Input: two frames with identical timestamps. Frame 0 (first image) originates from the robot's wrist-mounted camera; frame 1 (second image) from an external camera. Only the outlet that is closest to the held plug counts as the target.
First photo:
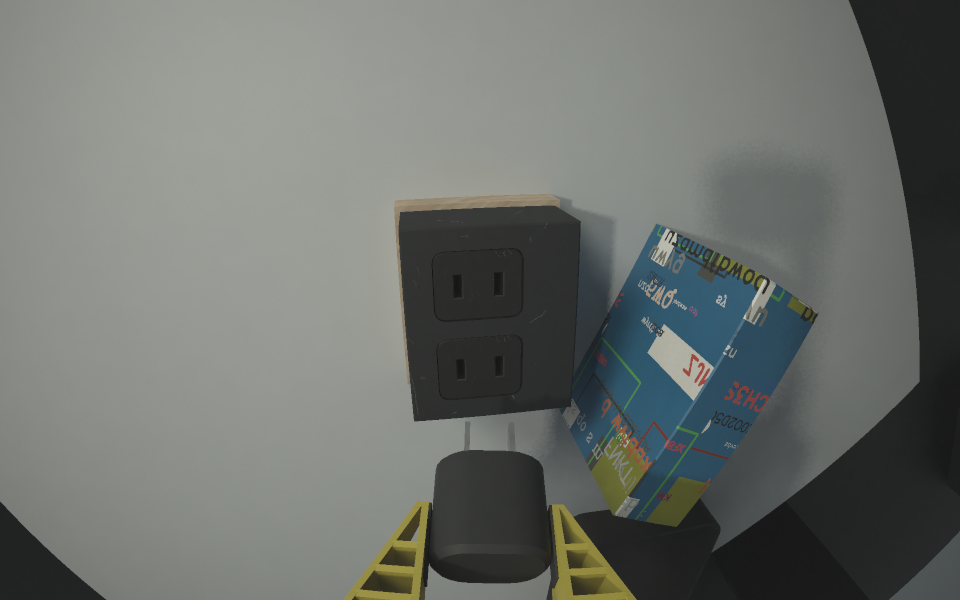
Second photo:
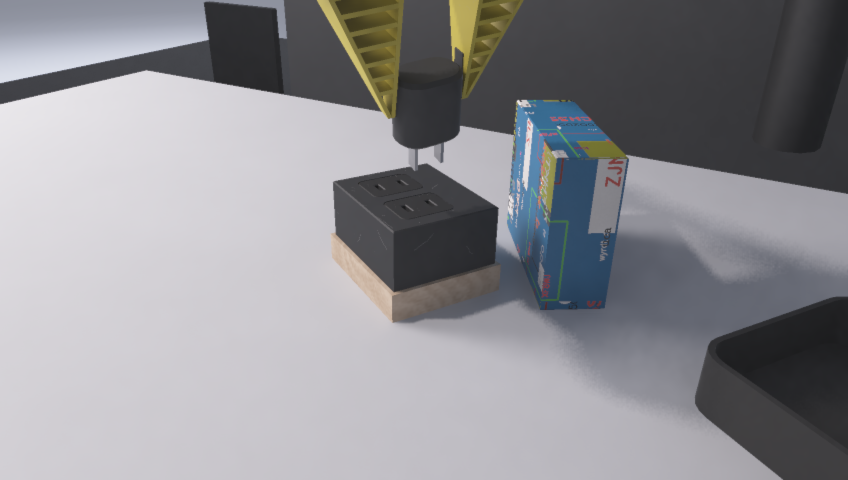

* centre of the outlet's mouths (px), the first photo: x=480, y=368
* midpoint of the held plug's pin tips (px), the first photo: x=489, y=428
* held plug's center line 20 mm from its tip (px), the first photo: x=489, y=483
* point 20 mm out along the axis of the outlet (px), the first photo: x=489, y=399
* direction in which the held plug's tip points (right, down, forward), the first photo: [0.01, -0.56, 0.83]
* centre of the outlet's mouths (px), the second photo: x=418, y=205
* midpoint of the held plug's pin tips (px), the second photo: x=425, y=163
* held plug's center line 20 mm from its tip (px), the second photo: x=426, y=125
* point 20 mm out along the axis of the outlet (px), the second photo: x=418, y=165
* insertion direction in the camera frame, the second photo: [-0.01, 0.89, 0.46]
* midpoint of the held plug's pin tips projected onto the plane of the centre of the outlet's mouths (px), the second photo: x=425, y=211
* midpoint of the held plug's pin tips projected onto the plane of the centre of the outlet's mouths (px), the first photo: x=478, y=388

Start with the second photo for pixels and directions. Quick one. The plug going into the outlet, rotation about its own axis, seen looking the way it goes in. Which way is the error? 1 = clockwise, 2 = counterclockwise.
1

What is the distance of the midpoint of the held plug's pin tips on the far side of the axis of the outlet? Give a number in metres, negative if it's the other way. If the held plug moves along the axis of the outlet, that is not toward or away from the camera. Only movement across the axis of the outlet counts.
-0.0071

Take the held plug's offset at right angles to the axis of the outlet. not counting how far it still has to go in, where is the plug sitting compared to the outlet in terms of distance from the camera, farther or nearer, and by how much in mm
nearer, 7.1 mm

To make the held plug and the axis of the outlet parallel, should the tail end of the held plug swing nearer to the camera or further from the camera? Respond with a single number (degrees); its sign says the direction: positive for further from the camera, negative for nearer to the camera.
16

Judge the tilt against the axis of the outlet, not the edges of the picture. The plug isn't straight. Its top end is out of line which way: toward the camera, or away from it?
toward

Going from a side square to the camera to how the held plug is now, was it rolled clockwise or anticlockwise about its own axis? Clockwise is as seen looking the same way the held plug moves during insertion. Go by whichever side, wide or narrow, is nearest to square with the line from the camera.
anticlockwise

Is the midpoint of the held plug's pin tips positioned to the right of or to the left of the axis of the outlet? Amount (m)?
0.0031 m right
